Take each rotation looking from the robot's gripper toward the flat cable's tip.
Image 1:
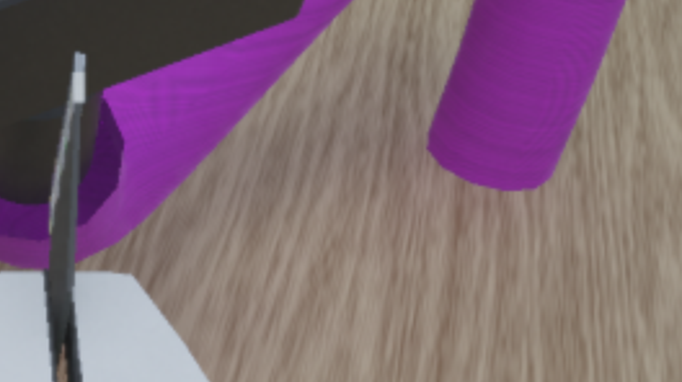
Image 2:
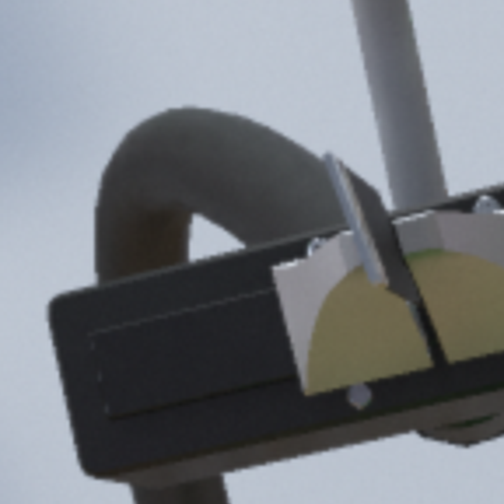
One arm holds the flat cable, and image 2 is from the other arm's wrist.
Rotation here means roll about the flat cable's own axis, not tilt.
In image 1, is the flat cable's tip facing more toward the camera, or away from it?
away
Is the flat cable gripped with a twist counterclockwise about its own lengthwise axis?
no
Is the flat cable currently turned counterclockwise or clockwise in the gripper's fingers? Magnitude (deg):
clockwise, 5°
